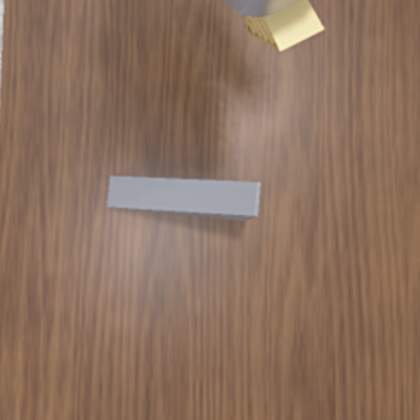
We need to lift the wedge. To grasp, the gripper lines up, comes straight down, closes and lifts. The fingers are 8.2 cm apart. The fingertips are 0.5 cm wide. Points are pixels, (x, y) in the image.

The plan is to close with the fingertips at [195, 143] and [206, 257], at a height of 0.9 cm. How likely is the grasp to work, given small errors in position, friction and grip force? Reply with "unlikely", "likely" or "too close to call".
likely
